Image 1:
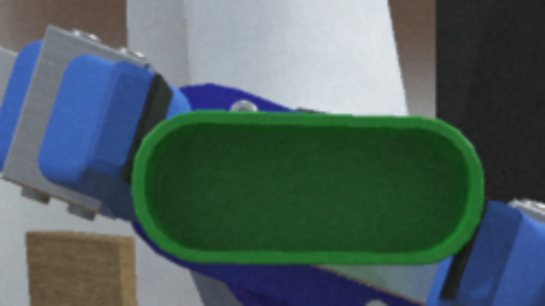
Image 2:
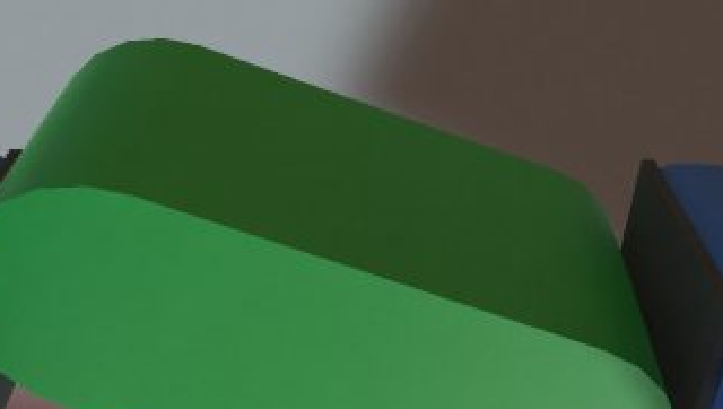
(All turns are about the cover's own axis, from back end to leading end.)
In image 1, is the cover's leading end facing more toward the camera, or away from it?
toward

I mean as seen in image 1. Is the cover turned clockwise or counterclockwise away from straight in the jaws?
counterclockwise

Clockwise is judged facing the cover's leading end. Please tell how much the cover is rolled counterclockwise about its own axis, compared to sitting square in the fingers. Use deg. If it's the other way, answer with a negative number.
19

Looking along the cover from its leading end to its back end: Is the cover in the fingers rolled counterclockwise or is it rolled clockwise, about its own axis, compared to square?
counterclockwise

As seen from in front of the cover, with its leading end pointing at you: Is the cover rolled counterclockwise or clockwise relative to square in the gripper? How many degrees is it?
19° counterclockwise
